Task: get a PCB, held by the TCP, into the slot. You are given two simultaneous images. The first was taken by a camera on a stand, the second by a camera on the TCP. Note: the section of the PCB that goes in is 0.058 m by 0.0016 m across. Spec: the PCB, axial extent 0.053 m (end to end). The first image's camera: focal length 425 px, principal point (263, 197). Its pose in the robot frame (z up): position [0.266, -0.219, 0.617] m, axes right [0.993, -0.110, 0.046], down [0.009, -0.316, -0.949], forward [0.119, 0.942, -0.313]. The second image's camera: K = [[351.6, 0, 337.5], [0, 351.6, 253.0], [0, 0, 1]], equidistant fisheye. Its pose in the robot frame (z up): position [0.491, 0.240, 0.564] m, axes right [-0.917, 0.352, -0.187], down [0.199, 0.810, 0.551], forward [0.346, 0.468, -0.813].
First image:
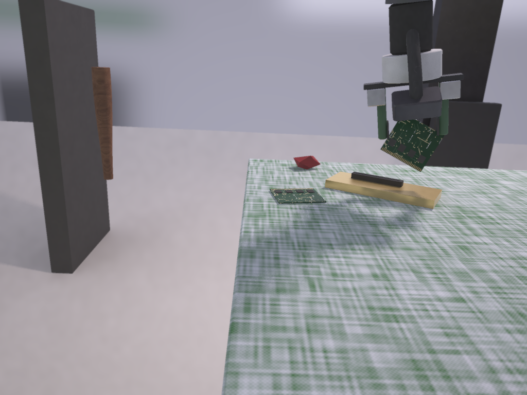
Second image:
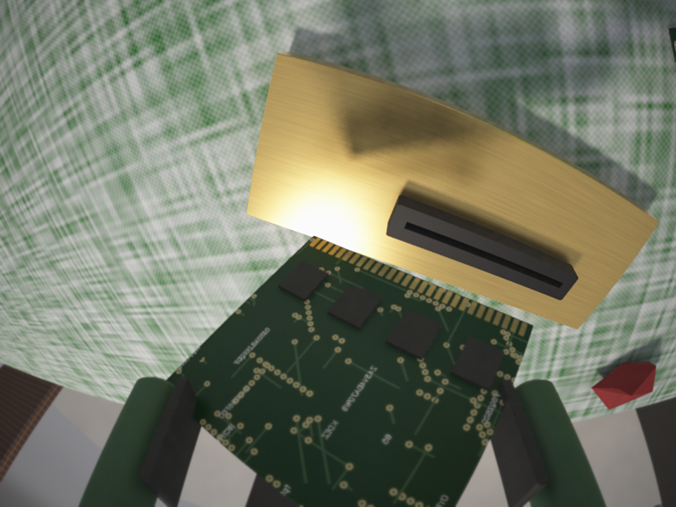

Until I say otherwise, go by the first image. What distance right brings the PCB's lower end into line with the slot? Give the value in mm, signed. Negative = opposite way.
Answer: -25.9
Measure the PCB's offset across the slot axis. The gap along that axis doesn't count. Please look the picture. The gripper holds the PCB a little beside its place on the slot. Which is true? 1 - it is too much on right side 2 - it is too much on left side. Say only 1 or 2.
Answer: 1
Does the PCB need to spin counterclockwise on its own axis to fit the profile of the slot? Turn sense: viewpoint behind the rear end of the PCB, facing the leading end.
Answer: no
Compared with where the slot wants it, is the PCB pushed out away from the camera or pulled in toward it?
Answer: Pulled in
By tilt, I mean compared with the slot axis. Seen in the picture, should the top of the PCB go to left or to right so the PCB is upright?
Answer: left
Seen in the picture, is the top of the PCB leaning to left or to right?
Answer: right
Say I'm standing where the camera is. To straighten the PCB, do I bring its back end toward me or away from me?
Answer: Toward
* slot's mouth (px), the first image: (377, 176)
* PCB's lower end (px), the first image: (400, 160)
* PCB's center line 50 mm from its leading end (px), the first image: (422, 126)
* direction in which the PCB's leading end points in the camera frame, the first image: [-0.48, 0.85, 0.20]
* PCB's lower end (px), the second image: (414, 277)
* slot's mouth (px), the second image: (491, 257)
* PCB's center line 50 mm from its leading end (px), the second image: (273, 465)
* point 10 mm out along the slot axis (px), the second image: (497, 277)
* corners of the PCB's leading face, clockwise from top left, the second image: (316, 235), (530, 323), (527, 327), (317, 240)
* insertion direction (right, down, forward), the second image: [0.19, -0.55, 0.81]
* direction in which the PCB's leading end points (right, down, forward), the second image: [0.57, -0.60, 0.56]
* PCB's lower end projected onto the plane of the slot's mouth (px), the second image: (415, 222)
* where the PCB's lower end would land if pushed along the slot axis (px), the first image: (397, 180)
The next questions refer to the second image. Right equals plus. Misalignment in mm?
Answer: -21.2 mm
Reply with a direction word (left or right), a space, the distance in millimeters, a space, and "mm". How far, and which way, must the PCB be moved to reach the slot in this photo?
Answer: right 21.2 mm
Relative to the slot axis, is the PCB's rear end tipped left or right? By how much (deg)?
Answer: left, 27°
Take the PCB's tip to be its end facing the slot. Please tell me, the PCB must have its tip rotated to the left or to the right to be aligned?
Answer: To the left.
